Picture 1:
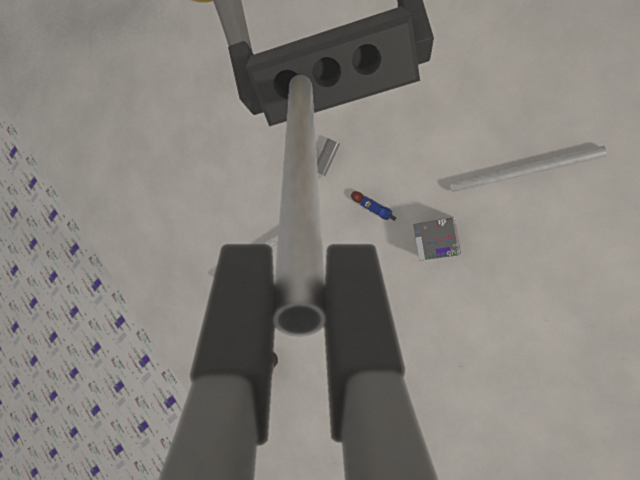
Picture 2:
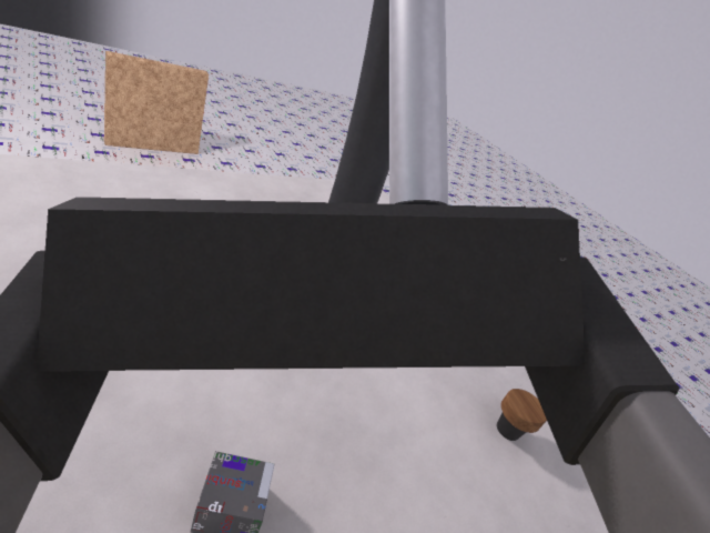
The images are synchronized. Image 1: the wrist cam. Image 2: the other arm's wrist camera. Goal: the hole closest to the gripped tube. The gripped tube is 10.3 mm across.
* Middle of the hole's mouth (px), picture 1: [287, 84]
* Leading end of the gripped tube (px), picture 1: [300, 86]
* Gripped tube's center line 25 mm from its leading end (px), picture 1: [300, 106]
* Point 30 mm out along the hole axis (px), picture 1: [286, 108]
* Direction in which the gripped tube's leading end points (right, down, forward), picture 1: [-0.05, -0.62, 0.78]
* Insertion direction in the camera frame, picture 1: [-0.06, -0.61, 0.79]
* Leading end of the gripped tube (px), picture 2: [418, 207]
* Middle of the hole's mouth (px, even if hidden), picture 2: [452, 218]
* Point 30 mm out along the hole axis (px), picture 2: [449, 52]
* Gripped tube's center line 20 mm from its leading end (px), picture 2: [418, 98]
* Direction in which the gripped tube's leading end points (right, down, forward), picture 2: [-0.01, 0.99, -0.11]
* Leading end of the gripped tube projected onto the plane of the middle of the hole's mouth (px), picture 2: [418, 219]
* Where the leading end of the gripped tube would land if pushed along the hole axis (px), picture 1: [300, 85]
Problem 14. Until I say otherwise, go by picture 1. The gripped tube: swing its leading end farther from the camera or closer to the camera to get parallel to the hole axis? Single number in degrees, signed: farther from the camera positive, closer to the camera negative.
+1
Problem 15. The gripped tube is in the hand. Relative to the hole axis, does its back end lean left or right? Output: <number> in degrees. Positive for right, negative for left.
0
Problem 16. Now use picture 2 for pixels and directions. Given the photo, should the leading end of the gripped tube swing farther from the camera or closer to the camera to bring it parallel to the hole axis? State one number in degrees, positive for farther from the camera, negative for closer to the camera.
0
